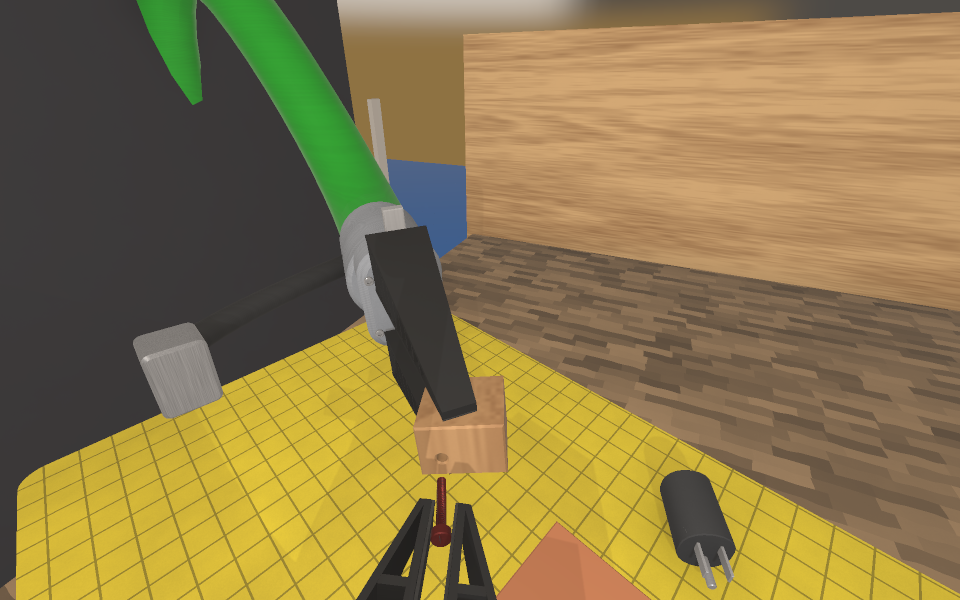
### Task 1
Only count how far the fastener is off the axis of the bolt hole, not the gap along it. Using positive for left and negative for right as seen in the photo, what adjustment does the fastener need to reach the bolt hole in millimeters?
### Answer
+1.1 mm
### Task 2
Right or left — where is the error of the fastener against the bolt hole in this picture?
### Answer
Right
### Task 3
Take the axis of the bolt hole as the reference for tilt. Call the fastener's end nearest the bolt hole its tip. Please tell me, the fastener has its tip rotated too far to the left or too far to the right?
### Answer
Too far to the left.
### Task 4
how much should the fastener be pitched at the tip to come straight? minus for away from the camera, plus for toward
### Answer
+3°
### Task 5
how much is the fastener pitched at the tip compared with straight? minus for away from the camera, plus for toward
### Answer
-3°
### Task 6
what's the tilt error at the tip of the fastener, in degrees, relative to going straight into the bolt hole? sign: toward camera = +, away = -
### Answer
-3°
